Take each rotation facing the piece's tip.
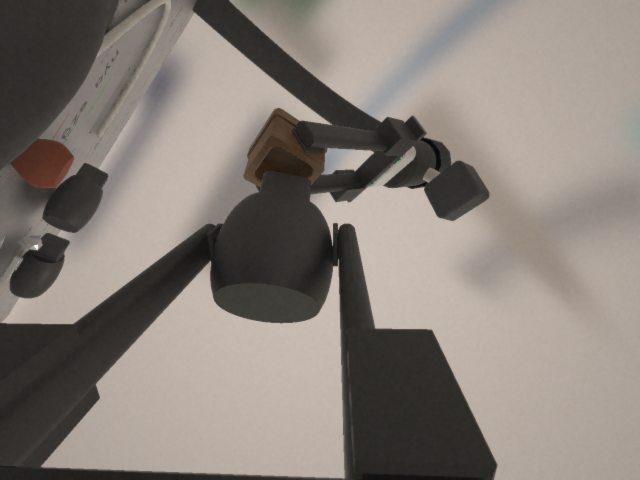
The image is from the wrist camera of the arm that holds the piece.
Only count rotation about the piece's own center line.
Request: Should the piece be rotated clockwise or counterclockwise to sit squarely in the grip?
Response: Clockwise
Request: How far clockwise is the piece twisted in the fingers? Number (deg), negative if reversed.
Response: -14
